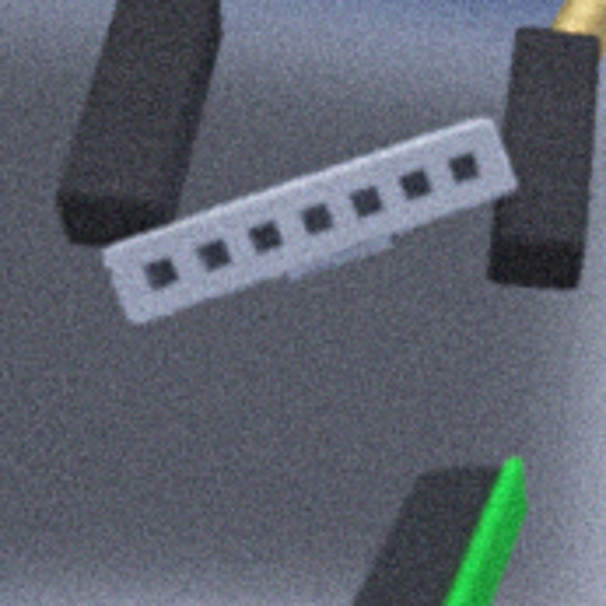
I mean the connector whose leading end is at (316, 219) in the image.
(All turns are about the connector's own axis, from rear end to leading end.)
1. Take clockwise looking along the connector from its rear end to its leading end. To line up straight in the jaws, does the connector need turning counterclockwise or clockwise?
Counterclockwise
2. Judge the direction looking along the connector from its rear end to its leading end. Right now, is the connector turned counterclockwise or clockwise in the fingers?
Clockwise
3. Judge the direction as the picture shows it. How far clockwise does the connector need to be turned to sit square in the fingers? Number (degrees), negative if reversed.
26.2
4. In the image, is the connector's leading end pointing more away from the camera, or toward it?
Toward
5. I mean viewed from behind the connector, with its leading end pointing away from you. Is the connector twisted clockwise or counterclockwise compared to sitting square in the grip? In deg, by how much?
Clockwise, 26.2°
